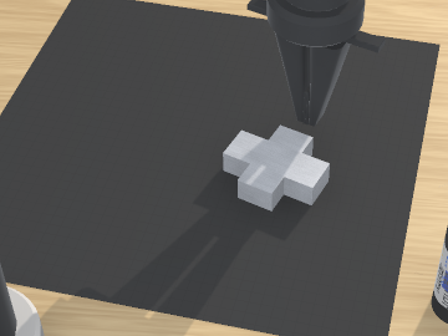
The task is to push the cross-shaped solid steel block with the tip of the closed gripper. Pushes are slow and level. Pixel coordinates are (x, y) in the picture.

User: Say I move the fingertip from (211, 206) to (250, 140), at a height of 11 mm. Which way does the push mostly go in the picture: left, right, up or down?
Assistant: up

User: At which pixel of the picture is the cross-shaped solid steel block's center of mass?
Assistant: (276, 167)

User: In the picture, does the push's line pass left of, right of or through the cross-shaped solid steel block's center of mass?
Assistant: Left of it

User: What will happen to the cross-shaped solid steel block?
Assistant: It slides, and turns clockwise by about 40° (seen from above).
